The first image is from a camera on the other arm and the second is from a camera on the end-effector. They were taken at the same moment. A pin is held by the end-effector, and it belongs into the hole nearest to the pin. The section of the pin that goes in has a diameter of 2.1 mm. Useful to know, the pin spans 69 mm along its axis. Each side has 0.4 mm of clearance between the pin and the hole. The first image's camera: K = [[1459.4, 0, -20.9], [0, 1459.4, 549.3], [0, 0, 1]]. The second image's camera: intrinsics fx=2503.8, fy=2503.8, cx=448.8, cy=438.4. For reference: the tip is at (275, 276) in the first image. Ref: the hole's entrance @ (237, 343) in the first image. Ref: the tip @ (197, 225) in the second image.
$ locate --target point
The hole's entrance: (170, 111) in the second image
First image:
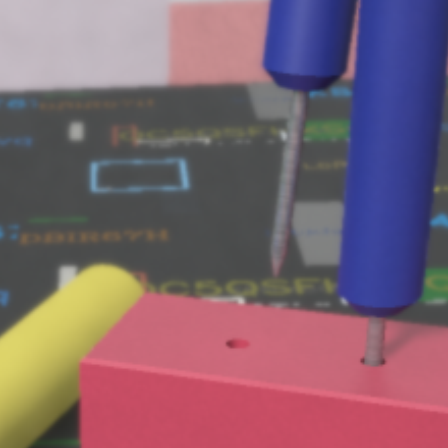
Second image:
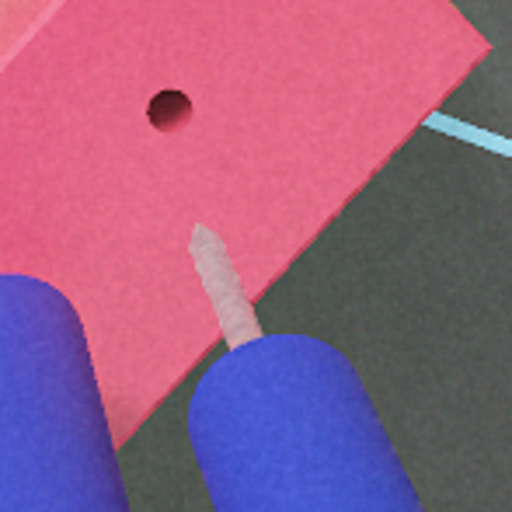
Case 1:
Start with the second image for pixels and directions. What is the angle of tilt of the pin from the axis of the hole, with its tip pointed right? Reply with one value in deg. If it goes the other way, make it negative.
0
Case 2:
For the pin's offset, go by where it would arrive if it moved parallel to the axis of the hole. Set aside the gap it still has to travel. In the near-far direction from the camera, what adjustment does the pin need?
Move it nearer the camera.
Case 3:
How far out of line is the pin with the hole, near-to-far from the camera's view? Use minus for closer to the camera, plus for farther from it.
+5 mm
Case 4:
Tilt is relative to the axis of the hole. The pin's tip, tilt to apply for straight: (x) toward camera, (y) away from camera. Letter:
y
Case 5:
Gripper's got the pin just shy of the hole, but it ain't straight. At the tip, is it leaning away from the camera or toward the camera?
Toward
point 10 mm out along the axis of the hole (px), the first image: (240, 265)
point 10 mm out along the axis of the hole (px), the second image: (190, 157)
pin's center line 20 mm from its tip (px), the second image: (262, 378)
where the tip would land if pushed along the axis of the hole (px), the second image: (182, 187)
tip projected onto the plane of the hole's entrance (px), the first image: (272, 334)
